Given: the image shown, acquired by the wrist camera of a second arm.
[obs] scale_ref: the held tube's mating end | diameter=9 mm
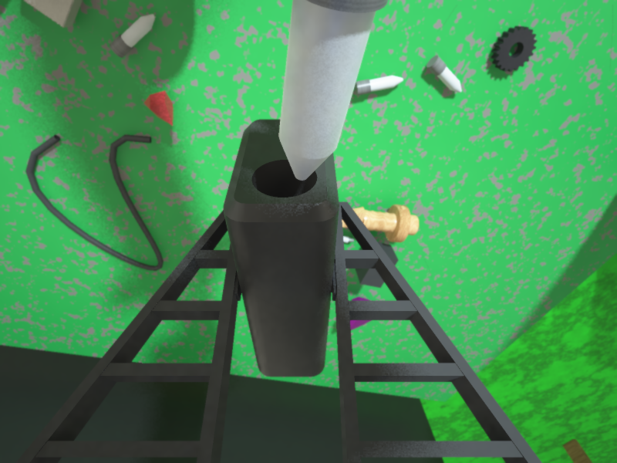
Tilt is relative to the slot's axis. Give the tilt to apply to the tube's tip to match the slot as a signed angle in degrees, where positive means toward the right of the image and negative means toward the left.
+8°
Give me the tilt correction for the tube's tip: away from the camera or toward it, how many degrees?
Toward the camera, 11°
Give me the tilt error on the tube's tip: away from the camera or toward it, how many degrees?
Away from the camera, 11°
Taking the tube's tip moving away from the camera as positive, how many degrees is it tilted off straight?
11°
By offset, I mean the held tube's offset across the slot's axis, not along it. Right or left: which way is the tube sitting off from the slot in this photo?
right
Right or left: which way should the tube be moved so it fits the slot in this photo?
left
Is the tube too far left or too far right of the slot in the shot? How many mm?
Right, 3 mm
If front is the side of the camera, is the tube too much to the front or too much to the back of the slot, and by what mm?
Too much to the front, 2 mm.
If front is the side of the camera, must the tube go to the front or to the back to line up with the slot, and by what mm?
To the back, 2 mm.
